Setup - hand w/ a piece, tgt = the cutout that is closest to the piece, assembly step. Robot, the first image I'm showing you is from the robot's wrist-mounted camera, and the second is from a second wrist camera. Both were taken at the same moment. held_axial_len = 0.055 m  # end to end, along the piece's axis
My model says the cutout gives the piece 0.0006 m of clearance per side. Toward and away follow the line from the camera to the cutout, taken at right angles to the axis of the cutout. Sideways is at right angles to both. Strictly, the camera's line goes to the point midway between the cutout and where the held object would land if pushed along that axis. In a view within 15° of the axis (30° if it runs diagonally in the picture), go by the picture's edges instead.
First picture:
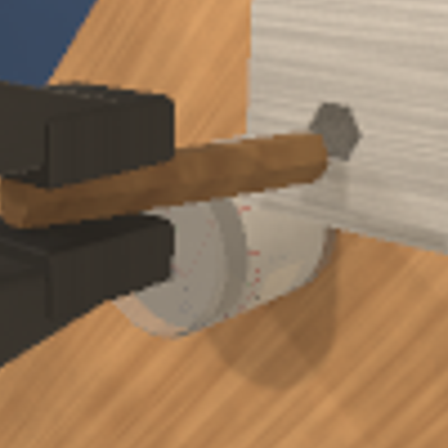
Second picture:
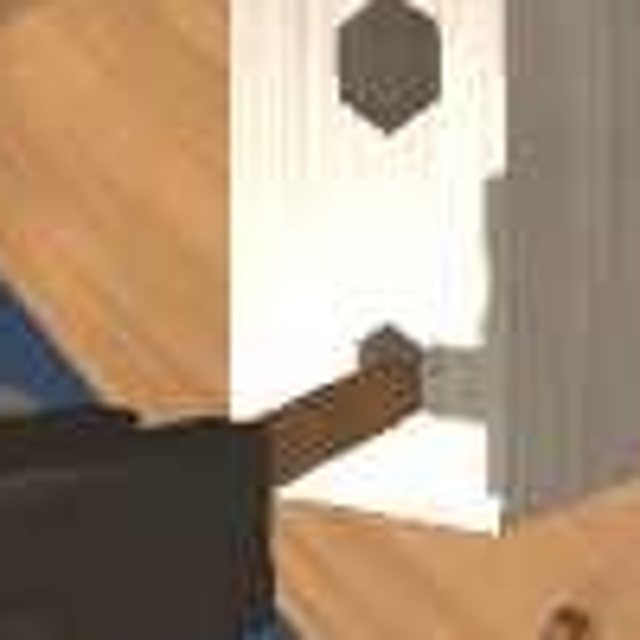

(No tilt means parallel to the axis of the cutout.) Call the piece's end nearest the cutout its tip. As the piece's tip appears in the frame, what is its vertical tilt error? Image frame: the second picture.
Tip tilted up
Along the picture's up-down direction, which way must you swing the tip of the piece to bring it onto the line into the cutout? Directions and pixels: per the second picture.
Downward
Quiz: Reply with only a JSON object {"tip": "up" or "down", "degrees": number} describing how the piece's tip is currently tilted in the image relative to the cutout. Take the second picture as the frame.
{"tip": "up", "degrees": 10}
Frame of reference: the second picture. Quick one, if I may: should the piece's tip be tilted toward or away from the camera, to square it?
Away
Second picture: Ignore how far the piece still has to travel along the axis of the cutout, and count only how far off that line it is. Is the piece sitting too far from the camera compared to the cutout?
No
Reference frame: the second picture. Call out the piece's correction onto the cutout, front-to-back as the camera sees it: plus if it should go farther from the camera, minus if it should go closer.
+3.1 mm
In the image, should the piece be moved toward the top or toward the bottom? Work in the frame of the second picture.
Top
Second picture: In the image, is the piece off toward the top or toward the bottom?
Bottom
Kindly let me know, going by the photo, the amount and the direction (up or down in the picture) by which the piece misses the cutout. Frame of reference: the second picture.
Down, 2.7 mm
